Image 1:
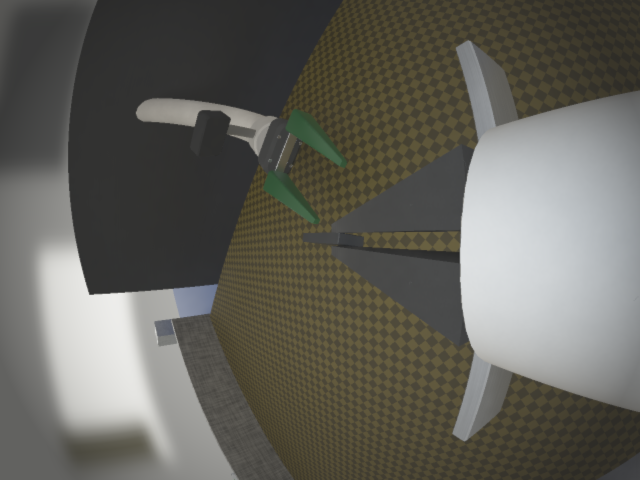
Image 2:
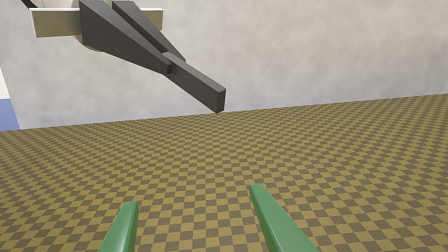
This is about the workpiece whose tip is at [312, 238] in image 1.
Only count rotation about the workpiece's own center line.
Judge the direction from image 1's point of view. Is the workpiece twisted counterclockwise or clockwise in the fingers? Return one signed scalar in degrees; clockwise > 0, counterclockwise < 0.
+8.7
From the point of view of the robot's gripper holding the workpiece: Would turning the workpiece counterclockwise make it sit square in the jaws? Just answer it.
yes
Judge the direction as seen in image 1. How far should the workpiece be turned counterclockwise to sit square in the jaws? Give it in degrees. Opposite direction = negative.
+8.7
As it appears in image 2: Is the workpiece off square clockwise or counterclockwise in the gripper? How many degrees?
counterclockwise, 8.7°
